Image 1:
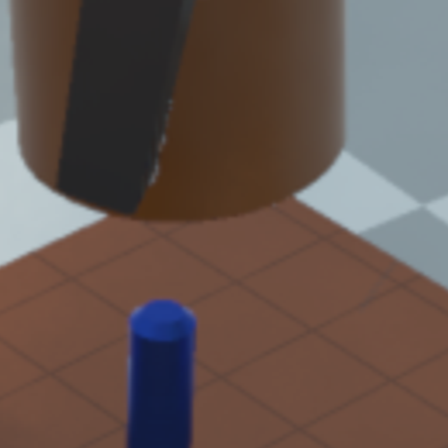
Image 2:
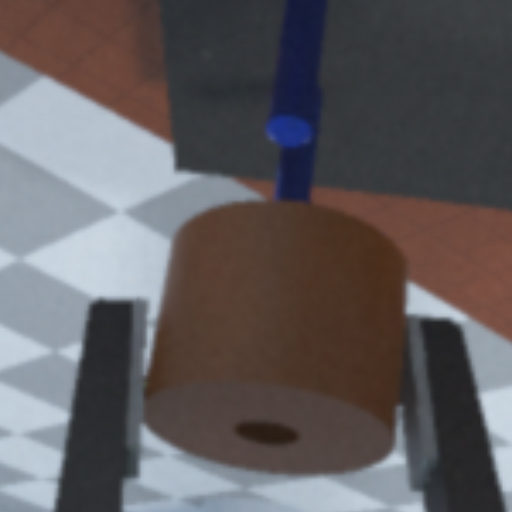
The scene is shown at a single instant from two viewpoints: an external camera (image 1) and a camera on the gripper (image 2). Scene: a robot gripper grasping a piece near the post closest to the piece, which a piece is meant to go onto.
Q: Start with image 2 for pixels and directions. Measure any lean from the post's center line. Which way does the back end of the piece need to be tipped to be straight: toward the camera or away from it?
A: The back end needs to be tipped toward the camera.

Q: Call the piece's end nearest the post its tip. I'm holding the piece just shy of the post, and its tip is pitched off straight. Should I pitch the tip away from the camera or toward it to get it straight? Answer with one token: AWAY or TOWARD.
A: AWAY

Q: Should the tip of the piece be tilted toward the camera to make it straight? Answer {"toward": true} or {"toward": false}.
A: {"toward": false}

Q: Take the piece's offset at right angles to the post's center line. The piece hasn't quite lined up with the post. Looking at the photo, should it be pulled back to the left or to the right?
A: It should be pulled back to the left.

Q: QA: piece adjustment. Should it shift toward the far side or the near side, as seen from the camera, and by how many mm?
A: Far side, 1.7 mm

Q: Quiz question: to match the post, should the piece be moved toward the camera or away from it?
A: Away from it
